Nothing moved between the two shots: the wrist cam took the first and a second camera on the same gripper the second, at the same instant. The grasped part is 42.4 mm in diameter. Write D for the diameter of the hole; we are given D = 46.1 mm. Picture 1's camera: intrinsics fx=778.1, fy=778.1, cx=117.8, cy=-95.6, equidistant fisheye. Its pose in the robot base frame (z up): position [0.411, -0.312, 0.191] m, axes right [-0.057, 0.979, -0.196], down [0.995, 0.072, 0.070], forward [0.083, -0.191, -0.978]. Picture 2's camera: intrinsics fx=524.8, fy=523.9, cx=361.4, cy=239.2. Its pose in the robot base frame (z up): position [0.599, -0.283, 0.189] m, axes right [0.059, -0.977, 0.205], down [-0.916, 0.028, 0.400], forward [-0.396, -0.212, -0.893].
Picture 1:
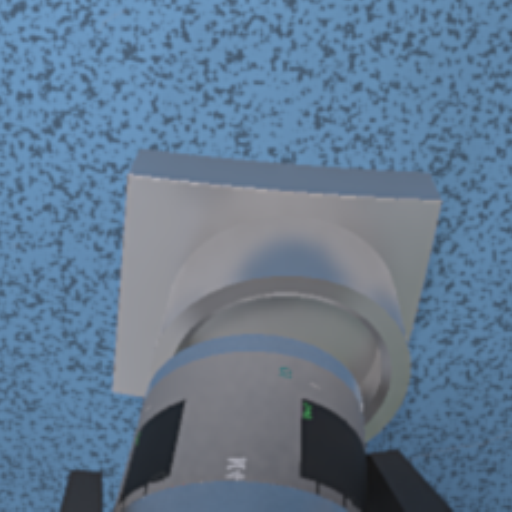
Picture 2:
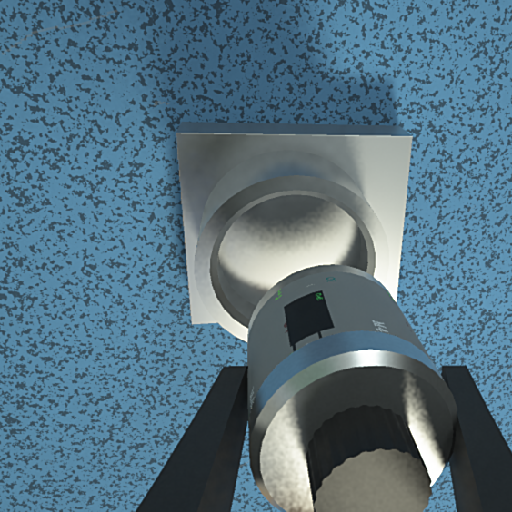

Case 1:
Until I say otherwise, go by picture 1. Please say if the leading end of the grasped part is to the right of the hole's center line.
no

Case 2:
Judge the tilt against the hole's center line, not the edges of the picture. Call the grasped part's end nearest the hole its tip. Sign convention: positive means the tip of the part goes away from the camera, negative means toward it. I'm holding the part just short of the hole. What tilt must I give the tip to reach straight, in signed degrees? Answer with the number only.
4

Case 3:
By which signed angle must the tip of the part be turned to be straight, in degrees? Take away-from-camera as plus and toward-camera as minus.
+4°

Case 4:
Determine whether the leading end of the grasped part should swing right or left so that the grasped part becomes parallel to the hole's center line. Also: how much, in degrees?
0°

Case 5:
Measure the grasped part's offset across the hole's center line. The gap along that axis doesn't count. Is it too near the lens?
Yes

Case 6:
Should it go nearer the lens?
No
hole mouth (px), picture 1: x=280, y=382
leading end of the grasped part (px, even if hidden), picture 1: x=253, y=405
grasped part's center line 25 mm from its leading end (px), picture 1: x=243, y=500
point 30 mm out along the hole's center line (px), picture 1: x=276, y=472
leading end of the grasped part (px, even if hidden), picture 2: x=325, y=332
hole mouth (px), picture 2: x=295, y=268
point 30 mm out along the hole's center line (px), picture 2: x=306, y=322
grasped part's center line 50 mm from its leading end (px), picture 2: x=363, y=461
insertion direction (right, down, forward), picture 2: [-0.21, -0.40, 0.89]
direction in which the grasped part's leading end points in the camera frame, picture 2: [-0.21, -0.33, 0.92]
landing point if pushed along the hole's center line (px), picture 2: x=315, y=295
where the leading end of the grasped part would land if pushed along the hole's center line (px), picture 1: x=257, y=346

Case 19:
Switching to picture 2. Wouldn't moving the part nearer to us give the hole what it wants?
Yes

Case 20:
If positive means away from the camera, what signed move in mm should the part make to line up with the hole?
-10.9 mm
